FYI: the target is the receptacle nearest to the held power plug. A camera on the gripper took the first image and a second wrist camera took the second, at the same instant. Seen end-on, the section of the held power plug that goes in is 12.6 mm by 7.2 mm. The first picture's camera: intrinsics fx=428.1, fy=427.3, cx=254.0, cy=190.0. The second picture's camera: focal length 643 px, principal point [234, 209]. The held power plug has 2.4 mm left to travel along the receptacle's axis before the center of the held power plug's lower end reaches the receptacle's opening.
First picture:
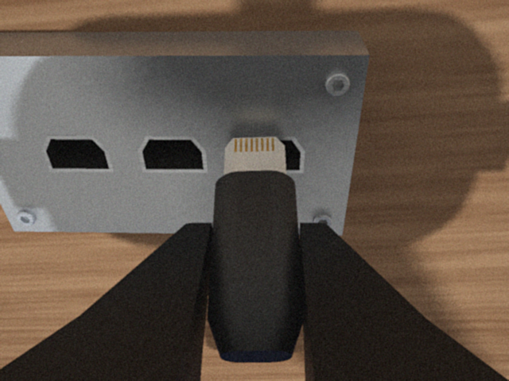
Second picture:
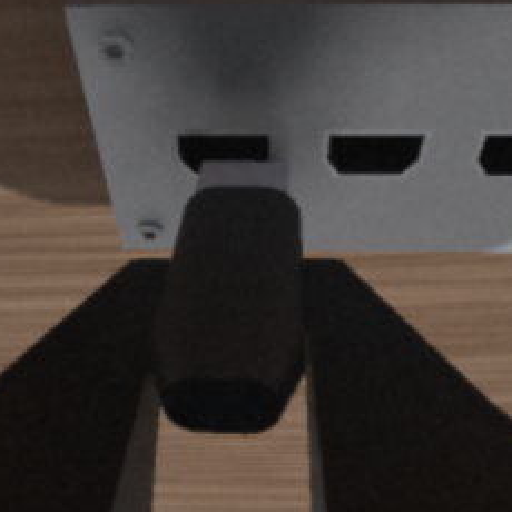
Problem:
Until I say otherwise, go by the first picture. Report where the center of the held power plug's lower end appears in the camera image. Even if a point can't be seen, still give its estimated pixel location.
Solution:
[254, 148]
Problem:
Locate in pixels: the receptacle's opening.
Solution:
[270, 155]
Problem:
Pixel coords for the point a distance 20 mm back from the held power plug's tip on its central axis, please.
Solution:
[255, 230]
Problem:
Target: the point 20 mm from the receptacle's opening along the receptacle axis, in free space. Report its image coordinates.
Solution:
[269, 215]
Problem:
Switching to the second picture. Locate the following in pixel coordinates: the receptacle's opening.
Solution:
[223, 154]
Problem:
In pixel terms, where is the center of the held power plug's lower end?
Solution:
[245, 182]
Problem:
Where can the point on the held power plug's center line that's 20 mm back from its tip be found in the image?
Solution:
[237, 262]
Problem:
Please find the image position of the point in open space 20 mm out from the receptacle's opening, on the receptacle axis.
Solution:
[217, 263]
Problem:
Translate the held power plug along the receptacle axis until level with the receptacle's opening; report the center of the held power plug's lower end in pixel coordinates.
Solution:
[246, 171]
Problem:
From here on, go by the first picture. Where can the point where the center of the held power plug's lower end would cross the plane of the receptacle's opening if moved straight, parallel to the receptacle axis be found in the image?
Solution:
[255, 142]
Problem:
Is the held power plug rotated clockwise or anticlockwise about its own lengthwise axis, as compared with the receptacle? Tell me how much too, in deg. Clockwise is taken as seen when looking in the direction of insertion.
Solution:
1° anticlockwise
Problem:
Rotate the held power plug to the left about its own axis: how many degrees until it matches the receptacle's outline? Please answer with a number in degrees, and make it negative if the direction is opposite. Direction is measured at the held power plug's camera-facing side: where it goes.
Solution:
-1
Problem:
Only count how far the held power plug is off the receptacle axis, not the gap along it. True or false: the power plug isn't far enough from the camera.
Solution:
True
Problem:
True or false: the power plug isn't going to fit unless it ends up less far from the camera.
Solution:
False
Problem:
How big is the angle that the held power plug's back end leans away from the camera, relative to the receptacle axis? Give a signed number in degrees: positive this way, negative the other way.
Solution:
17
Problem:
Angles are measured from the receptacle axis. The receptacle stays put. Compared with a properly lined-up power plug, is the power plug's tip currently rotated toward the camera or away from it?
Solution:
The tip is rotated 17° toward the camera.
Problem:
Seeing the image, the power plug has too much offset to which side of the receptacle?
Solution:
The left
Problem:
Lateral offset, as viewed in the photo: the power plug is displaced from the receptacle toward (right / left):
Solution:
Left
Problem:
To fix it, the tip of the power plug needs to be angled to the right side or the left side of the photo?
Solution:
It needs to be angled to the right side.
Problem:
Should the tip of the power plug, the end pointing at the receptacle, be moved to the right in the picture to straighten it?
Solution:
Yes
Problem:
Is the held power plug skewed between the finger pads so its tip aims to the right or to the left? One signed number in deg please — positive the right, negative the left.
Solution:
-2
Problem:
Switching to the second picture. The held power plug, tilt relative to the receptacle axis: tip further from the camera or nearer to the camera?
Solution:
Further
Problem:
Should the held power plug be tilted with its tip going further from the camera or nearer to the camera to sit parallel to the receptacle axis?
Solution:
Nearer
